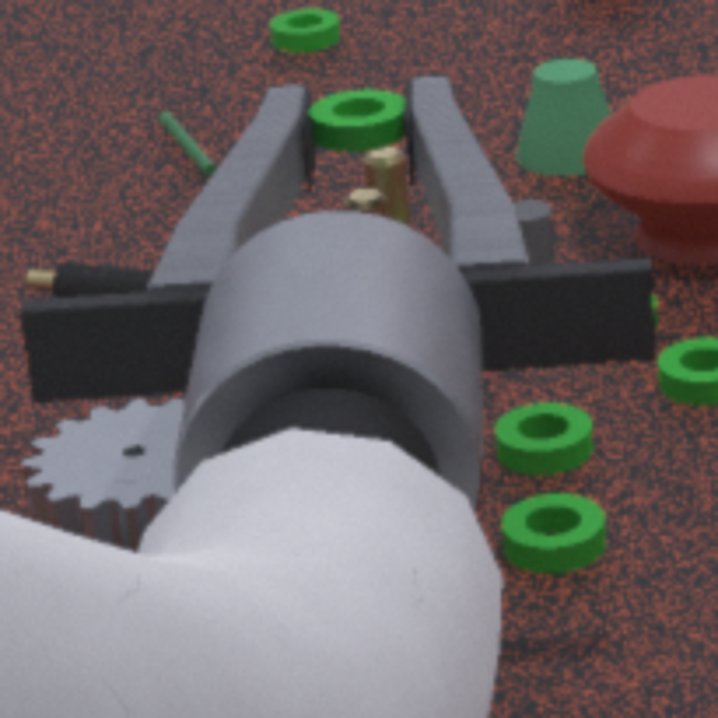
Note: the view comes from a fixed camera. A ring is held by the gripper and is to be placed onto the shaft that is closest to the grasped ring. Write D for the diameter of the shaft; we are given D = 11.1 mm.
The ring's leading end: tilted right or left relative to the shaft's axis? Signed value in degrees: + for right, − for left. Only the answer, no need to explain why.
0

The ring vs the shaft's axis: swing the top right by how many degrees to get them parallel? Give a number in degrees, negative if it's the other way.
0

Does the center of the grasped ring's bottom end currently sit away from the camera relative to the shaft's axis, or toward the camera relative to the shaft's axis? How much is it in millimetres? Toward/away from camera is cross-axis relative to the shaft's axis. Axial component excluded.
Hard to tell from this view: probably between 3.0 mm toward and 7.0 mm away. A closer look or another angle would help.
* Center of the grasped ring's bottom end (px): (360, 134)
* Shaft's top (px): (364, 194)
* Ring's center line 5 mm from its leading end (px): (359, 116)
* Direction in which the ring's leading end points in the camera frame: [0.04, 0.91, 0.41]
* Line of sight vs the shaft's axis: 66 degrees
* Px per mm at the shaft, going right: 3.9
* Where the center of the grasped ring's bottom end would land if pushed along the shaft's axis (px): (366, 188)
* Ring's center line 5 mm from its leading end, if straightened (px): (359, 116)
